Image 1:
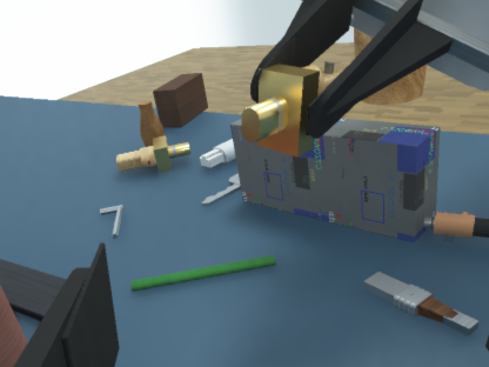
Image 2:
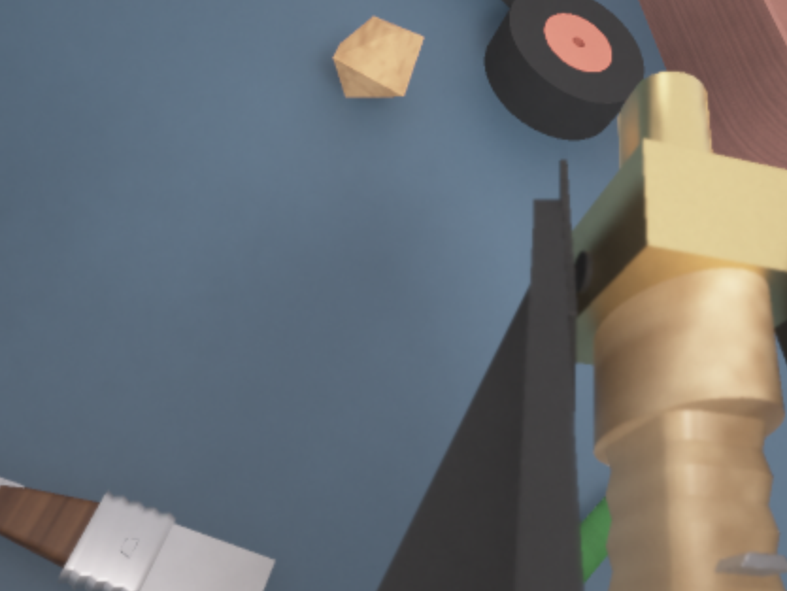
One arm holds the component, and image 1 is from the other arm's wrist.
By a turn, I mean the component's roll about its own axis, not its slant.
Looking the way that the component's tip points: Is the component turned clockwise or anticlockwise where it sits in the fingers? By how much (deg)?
18° clockwise
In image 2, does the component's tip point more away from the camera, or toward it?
away
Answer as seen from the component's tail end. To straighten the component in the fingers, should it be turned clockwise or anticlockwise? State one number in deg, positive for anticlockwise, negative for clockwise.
18
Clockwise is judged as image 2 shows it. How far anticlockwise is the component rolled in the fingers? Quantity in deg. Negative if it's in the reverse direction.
-18
